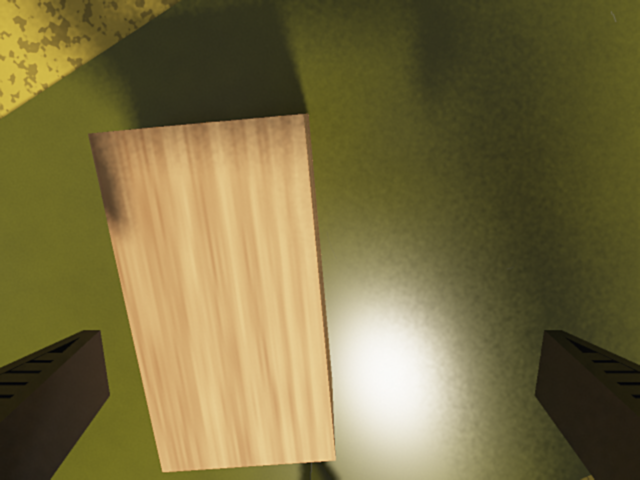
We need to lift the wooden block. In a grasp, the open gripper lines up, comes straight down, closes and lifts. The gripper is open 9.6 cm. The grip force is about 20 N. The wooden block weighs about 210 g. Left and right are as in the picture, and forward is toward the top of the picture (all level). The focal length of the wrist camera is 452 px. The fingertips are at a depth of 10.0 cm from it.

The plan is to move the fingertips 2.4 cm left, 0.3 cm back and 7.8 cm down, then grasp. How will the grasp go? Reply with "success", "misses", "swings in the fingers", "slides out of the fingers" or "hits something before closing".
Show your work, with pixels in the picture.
Open fingertips: (138, 263) and (384, 262)
Their height above the table: 1.2 cm
Way in: clear.
The fingers overlap it by 3.8 cm from their tips.
Width at the pads: 6.0 cm
Once gripped, the pads press on it head-on.
Weight: about 210 g
Center of mass: (238, 284), 0.4 cm horizontally from the middle of where it's gripped
The pads can hold that.
Answer: success

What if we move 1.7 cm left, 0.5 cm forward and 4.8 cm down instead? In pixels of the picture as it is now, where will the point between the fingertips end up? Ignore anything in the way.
(268, 267)

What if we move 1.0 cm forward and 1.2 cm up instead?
(321, 353)

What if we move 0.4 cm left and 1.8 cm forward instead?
(302, 287)

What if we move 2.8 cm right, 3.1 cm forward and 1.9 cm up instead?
(495, 257)

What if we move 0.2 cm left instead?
(311, 363)

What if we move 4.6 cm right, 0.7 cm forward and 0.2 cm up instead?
(537, 339)

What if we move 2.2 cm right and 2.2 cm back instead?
(415, 445)
